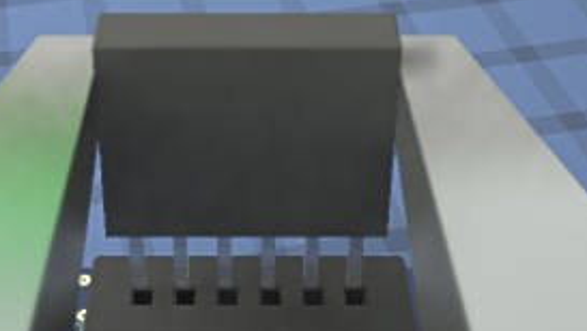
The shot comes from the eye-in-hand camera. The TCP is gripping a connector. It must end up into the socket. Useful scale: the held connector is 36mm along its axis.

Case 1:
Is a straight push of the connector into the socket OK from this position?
Yes. It's lined up and straight, so slide it straight in.
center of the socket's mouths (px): x=249, y=295
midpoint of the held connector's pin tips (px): x=246, y=281
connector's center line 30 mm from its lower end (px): x=246, y=78
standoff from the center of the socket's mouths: 2.3 mm
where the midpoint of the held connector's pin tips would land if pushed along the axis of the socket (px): x=246, y=295
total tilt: 0 deg
